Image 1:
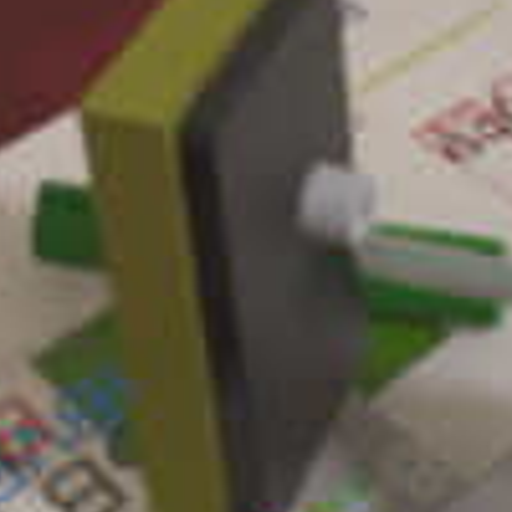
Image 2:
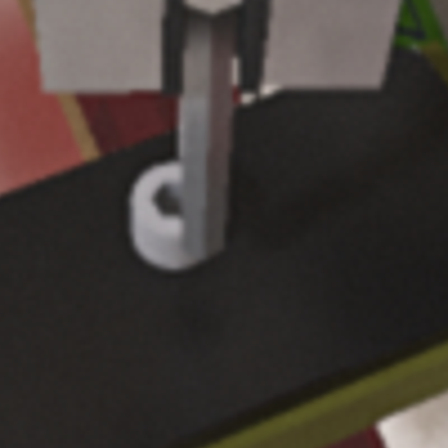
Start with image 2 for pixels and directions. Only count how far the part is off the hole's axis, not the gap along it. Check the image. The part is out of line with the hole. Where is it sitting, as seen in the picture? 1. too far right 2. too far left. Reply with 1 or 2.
1
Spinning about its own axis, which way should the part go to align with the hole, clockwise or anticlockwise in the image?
It should go anticlockwise.
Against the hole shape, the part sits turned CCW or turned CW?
CW
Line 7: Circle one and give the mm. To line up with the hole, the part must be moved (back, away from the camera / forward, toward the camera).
Back, away from the camera, 8.6 mm
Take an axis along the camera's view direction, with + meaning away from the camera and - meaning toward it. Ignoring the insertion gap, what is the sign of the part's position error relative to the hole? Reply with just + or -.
-
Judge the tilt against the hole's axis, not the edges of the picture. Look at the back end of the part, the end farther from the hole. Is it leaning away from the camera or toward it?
Toward it
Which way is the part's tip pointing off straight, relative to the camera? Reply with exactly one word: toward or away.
away
